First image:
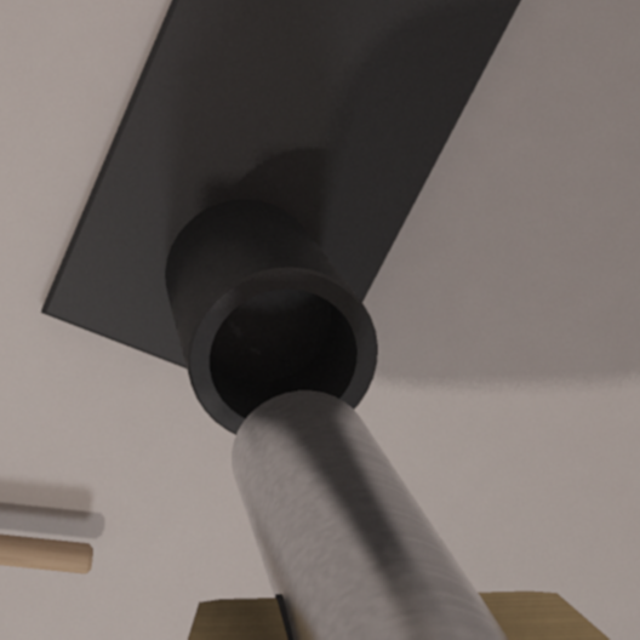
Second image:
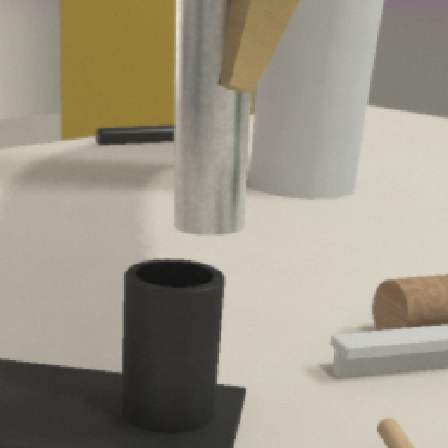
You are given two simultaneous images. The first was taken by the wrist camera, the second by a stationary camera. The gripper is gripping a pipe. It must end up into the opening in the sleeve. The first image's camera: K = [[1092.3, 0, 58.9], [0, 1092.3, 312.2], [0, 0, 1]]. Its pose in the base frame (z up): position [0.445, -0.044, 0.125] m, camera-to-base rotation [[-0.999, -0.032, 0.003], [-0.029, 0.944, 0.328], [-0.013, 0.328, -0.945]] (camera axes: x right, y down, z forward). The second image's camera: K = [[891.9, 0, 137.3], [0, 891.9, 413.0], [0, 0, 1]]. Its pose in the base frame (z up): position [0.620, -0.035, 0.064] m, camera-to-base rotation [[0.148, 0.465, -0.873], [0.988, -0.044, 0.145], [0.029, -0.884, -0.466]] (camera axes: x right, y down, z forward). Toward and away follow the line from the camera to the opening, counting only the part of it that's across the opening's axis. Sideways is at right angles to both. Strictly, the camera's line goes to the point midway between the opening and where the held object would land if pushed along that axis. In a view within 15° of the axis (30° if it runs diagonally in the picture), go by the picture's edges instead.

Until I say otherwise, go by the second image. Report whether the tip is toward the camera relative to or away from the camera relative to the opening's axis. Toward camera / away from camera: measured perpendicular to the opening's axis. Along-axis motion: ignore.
away

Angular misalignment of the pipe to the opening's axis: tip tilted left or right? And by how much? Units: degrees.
right, 2°

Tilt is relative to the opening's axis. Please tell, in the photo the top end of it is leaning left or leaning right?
left

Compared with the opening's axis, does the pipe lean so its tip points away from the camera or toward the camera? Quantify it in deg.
0°

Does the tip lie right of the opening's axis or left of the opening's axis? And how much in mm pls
right, 7.6 mm

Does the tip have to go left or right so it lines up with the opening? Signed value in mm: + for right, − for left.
-7.6
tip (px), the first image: (301, 456)
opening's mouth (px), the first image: (283, 359)
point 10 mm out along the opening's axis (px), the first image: (298, 389)
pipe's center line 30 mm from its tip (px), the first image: (365, 587)
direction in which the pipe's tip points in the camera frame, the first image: [0.01, -0.29, 0.96]
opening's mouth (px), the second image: (174, 274)
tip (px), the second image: (209, 225)
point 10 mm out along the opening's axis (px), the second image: (176, 234)
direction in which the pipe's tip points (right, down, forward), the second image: [0.01, 0.88, 0.47]
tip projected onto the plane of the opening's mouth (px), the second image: (205, 272)
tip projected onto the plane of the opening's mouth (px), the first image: (283, 415)

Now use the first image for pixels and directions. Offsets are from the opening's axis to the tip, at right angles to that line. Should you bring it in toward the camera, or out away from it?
In toward the camera
